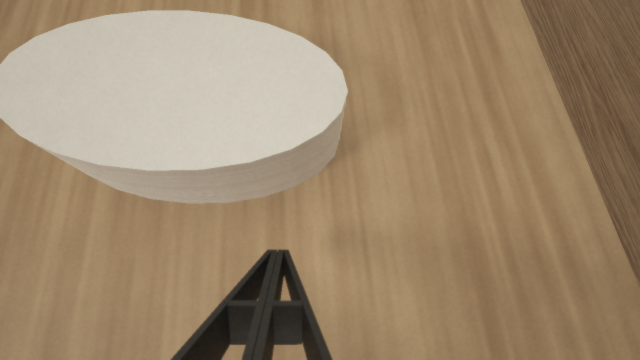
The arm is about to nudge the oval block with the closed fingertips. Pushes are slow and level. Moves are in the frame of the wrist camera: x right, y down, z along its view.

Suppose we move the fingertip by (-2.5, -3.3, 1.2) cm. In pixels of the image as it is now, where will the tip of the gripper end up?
(208, 155)

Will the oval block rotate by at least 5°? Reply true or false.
false

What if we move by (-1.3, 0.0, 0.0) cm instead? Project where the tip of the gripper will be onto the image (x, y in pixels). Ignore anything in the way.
(236, 261)

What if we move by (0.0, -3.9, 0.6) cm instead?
(280, 136)

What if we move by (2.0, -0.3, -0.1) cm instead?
(343, 251)

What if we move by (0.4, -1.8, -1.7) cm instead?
(284, 205)
